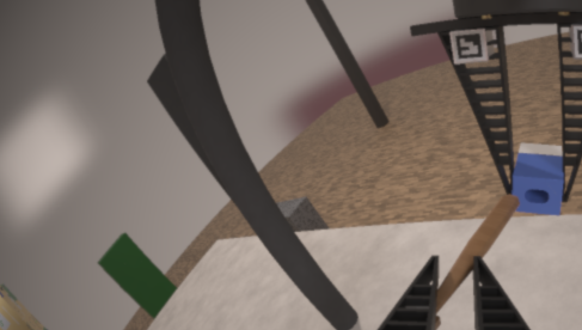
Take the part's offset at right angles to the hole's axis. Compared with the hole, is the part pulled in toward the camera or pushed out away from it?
Pushed out

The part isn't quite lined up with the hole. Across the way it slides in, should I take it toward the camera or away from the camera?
toward

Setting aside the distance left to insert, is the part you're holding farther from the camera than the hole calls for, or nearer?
Farther

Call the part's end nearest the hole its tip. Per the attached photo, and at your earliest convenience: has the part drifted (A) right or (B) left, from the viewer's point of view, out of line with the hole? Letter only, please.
B

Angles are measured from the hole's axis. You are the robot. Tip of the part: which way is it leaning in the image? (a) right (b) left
a

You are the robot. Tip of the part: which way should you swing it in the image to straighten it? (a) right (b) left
b

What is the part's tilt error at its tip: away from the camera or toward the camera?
The tip is off by 7° toward the camera.
